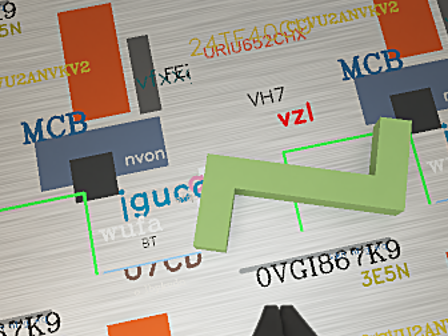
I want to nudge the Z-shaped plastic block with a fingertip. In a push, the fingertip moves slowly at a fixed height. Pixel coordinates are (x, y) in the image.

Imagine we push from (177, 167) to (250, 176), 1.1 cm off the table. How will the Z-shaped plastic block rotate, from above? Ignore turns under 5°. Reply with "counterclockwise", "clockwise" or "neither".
neither
